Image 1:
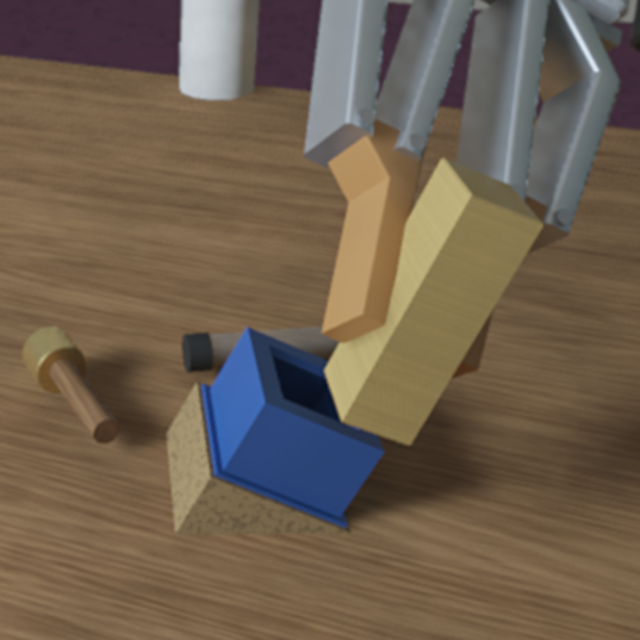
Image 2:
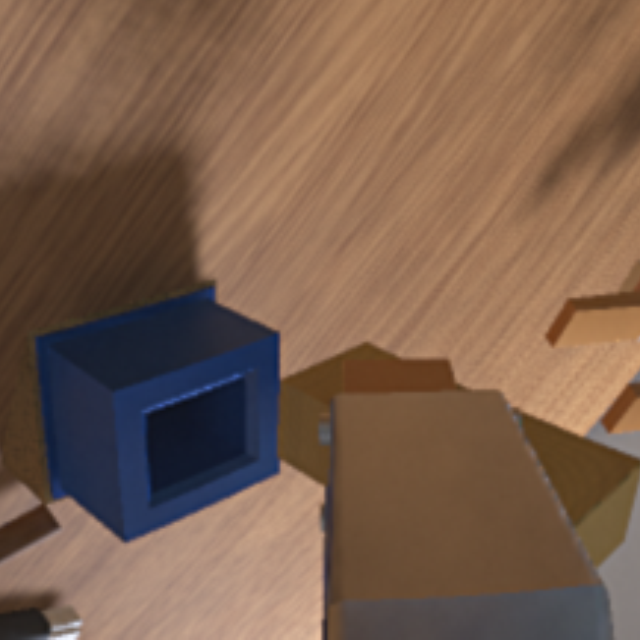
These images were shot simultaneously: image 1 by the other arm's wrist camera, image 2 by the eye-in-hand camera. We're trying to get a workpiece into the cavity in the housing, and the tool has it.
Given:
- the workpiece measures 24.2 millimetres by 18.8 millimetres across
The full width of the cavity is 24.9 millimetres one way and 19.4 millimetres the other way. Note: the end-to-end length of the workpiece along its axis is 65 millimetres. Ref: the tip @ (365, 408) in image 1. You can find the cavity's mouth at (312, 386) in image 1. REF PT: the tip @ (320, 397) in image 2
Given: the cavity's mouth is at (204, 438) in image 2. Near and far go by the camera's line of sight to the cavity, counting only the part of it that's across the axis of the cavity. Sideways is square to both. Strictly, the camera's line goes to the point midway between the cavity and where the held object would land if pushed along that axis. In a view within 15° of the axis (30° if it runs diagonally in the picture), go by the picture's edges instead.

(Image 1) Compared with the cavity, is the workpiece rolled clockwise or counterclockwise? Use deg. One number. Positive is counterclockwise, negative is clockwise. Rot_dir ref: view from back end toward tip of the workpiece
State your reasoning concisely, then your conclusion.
Across its tip, its midline runs from (333, 397) to (396, 419)
Matched to the cavity, that would run from (333, 397) to (396, 419)
So it's rolled about 0°
So: 0
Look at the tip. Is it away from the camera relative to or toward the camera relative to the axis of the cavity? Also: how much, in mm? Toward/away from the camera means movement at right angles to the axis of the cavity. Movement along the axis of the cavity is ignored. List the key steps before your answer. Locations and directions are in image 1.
Image 1: tip at (365, 408), cavity at (312, 386)
Image 2: tip at (320, 397), cavity at (204, 438)
Let g be the gap along the axis, d the offset away from image 1's camera, and s the offset to the right in image 1
s ≈ 14.4 mm
In image 1 it looks 2.5 mm out along the axis: 0.92 g + 0.39 d - 0.01 s = 2.5
In image 2 it looks 15.2 mm out along the axis: 0.75 g - 0.63 d - 0.23 s = 15.2
Solving: g = 10.2 mm, d = -17.3 mm
So: toward, 17.3 mm
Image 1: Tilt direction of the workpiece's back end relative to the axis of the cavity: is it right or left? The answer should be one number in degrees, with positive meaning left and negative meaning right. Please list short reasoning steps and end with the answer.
Tip at (365, 408)
50 mm back along its center line: (460, 242)
If it were straight, that would be at (471, 247)
The difference has a component of 11.3 px left
At about 4.32 px/mm, that's 11.3 / 4.32 = 2.6 mm
Its back end leans asin(2.6 / 50) = 3° that way, so its tip points right
So: +3
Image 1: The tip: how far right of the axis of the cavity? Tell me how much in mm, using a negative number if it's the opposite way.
+14.4
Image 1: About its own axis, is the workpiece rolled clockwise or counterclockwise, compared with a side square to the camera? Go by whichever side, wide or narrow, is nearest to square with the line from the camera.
counterclockwise
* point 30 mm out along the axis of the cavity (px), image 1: (368, 298)
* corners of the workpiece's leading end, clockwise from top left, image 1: (325, 373), (386, 394), (407, 445), (342, 422)
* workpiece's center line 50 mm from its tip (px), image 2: (528, 502)
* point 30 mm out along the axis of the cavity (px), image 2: (313, 502)
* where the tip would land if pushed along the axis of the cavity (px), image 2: (285, 380)
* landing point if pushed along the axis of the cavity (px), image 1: (345, 438)
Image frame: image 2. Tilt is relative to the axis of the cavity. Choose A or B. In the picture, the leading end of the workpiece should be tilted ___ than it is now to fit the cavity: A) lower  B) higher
A
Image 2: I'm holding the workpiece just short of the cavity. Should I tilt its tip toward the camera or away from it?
Away from the camera.
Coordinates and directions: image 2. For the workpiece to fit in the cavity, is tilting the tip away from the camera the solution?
Yes
